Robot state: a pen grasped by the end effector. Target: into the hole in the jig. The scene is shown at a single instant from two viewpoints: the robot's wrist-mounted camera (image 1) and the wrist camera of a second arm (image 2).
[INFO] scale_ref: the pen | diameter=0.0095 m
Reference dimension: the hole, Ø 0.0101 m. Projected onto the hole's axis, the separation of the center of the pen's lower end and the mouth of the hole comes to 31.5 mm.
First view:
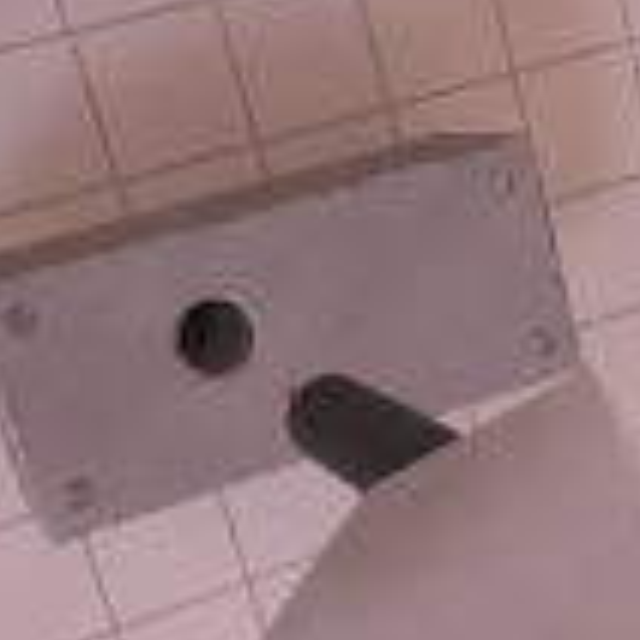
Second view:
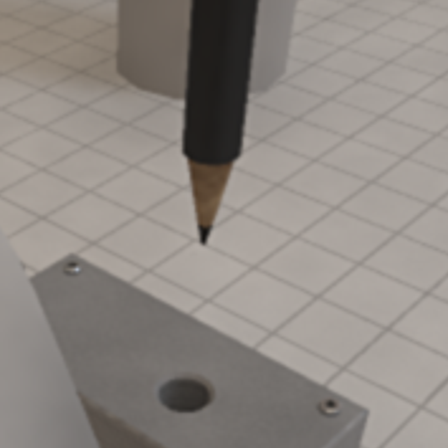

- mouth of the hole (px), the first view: (216, 337)
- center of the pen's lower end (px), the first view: (289, 393)
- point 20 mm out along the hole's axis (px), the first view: (252, 357)
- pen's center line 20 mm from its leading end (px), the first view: (339, 423)
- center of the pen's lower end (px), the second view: (203, 243)
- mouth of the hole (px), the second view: (184, 391)
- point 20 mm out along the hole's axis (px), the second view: (191, 307)
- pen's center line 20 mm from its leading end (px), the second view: (213, 132)
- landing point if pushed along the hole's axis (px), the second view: (191, 382)
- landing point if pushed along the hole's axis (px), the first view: (228, 356)

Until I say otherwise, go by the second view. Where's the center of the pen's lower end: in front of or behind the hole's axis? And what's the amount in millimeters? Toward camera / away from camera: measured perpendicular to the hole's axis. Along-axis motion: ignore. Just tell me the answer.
2.8 mm behind

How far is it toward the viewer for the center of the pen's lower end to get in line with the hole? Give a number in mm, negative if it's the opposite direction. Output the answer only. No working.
+2.8

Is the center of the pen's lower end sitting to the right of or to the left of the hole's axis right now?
right

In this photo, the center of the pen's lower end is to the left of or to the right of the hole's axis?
right

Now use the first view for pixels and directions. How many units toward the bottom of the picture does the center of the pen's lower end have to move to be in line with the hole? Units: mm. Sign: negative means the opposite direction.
-2.7

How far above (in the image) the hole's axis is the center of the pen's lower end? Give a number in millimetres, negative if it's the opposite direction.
-2.7

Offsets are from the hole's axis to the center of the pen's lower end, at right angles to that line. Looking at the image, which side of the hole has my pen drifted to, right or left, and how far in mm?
Right, 1.4 mm

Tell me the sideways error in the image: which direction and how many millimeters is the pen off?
Right, 1.4 mm
